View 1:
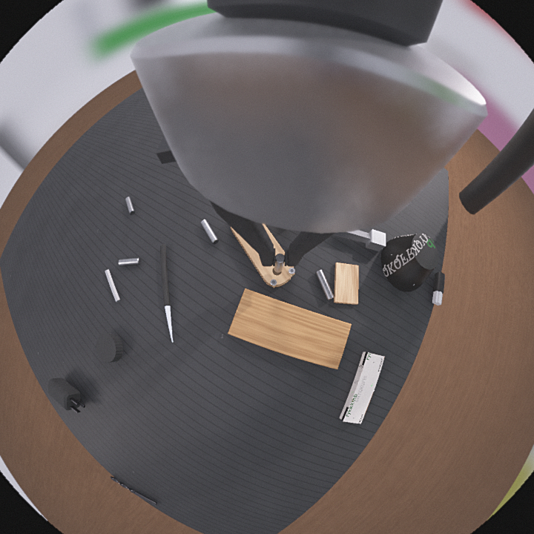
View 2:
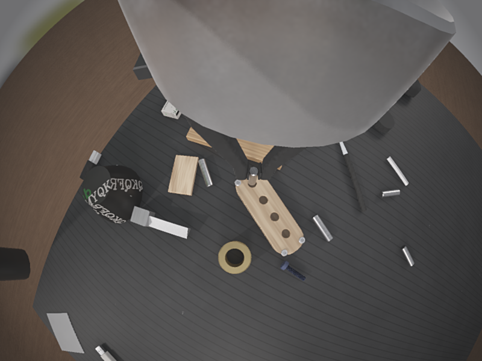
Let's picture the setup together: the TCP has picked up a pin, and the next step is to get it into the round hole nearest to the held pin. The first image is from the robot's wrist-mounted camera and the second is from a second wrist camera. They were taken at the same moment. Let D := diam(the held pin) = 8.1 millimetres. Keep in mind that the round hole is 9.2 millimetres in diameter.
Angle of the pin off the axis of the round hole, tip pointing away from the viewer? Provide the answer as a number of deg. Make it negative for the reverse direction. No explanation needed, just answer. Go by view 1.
1

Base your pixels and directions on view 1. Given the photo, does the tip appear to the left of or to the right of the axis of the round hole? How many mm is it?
Right, 1 mm

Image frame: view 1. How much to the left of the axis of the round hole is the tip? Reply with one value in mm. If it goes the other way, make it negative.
-1

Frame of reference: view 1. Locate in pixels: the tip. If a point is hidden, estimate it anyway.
(278, 268)

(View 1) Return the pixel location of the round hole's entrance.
(277, 270)

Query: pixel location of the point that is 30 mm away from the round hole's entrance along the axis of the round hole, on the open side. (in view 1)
(278, 260)

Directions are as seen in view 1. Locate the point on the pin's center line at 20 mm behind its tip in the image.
(279, 262)

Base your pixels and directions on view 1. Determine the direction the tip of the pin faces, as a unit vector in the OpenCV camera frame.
[0.00, 0.28, 0.96]

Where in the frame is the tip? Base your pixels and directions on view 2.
(251, 181)

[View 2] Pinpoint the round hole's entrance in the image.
(252, 183)

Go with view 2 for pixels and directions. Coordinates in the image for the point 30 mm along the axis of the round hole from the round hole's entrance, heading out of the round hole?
(254, 174)

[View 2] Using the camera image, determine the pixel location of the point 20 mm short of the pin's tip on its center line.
(253, 175)

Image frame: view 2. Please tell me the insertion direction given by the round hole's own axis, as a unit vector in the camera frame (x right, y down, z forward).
[0.00, 0.27, 0.96]

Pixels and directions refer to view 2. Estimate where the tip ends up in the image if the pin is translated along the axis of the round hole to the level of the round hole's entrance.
(251, 183)

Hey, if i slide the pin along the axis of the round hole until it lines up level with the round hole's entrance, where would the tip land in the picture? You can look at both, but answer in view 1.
(277, 270)

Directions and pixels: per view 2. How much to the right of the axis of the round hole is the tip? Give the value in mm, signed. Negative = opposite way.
-1

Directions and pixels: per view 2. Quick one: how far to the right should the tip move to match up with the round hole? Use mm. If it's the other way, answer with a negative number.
1
